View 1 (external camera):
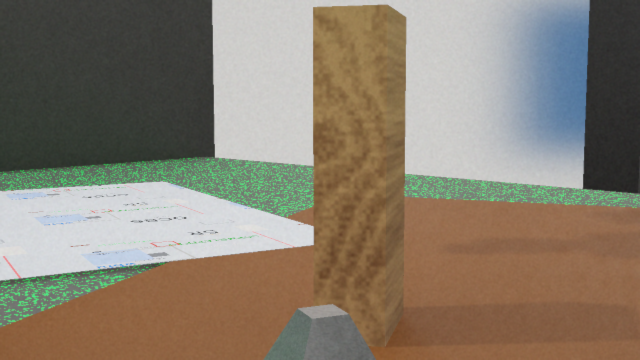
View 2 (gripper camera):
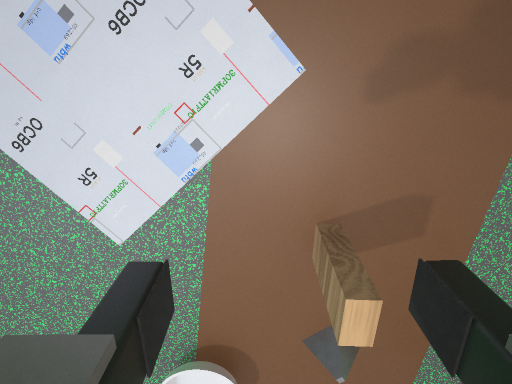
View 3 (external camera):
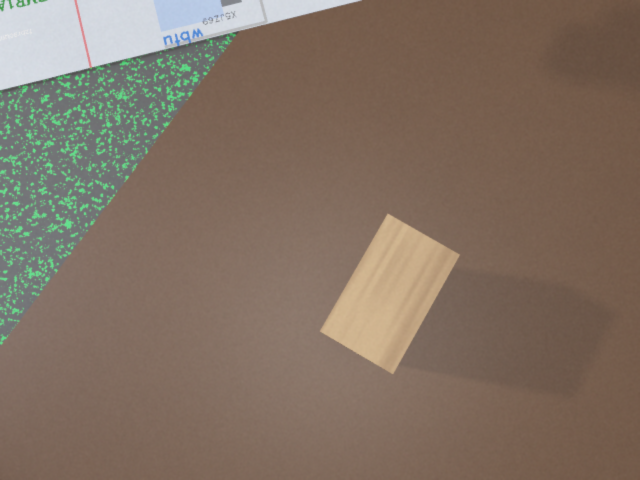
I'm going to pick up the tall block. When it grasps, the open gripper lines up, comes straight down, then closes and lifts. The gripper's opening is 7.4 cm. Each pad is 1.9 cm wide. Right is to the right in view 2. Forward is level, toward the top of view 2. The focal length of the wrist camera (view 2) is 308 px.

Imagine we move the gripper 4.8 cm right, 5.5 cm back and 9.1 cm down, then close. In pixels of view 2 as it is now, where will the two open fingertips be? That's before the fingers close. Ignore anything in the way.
(290, 265) and (405, 265)

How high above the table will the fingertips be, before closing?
6.5 cm

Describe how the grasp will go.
It's held firmly, and lifts cleanly.
